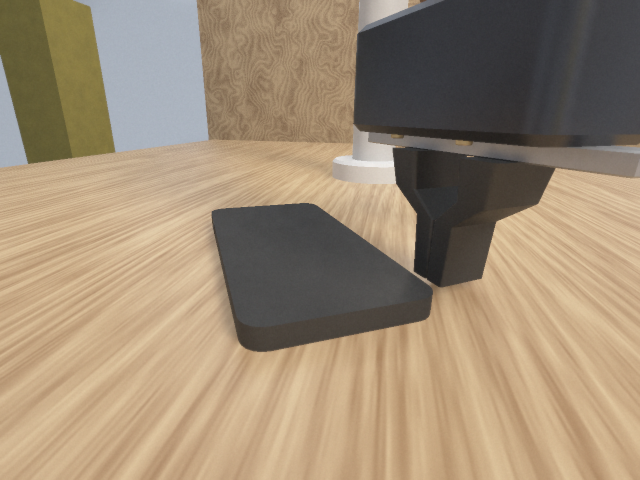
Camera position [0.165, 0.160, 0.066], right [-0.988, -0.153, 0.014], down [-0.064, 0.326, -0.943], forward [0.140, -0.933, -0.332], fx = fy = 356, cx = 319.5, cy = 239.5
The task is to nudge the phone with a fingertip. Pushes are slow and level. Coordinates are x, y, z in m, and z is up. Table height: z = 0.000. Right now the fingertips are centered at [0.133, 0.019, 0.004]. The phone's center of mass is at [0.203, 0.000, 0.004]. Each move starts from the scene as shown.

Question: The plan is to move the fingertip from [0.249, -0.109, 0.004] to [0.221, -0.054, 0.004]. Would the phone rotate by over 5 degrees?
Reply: No

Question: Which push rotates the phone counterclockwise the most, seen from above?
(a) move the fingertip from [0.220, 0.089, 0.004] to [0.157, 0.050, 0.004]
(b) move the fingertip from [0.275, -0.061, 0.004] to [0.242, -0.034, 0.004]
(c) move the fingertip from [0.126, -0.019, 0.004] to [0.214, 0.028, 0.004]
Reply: (a)

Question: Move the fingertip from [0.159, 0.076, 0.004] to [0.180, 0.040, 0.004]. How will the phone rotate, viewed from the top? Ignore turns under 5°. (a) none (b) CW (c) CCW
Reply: a

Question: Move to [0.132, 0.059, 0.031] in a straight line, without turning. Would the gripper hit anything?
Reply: No
